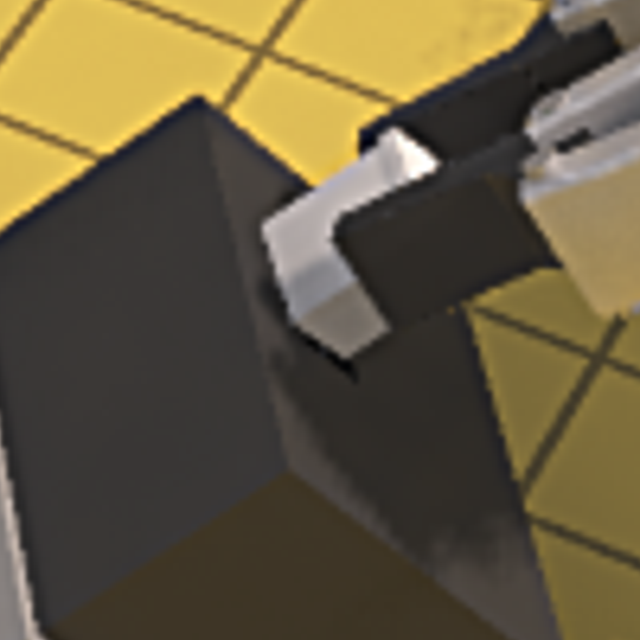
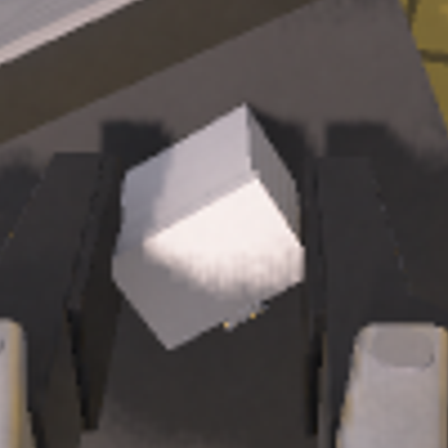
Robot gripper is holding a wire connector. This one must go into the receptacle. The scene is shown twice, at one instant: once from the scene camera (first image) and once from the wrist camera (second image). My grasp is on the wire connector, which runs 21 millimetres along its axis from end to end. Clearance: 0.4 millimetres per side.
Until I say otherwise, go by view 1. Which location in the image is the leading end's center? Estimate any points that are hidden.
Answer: [301, 292]
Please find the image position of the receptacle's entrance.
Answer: [317, 312]
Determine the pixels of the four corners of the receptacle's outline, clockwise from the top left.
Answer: [276, 241], [333, 287], [358, 384], [300, 338]
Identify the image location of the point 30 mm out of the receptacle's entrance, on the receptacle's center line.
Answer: [512, 182]
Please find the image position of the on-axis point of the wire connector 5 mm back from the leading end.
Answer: [333, 271]
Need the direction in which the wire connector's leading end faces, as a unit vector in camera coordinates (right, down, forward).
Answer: [-0.75, 0.57, 0.33]
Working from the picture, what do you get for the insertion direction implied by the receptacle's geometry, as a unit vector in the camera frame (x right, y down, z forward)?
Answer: [-0.75, 0.57, 0.33]
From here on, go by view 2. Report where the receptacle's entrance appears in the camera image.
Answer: [213, 203]
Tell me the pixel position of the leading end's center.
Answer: [211, 177]
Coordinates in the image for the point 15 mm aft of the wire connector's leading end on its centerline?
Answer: [210, 238]
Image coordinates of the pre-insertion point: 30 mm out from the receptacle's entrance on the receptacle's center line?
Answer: [213, 348]
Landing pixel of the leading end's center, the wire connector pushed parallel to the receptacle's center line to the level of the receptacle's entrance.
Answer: [211, 176]
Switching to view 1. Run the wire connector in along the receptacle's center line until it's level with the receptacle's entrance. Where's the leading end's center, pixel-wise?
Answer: [300, 293]
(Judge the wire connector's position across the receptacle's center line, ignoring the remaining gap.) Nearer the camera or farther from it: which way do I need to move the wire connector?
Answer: Farther from it.
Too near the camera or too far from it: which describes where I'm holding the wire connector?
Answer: Too near the camera.
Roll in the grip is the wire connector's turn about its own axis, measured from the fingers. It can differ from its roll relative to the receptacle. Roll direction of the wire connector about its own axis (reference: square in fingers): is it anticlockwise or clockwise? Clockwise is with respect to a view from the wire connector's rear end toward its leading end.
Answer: anticlockwise
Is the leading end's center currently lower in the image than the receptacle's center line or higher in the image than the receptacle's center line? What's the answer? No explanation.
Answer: higher
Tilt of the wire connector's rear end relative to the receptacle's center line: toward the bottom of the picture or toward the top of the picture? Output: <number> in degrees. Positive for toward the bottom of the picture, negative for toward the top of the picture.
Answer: 0
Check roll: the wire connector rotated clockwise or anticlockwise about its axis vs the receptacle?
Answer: anticlockwise
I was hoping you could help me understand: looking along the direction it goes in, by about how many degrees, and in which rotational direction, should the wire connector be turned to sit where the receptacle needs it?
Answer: 6° clockwise
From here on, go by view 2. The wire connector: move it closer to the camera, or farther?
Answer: Farther
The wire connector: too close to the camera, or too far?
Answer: Too close
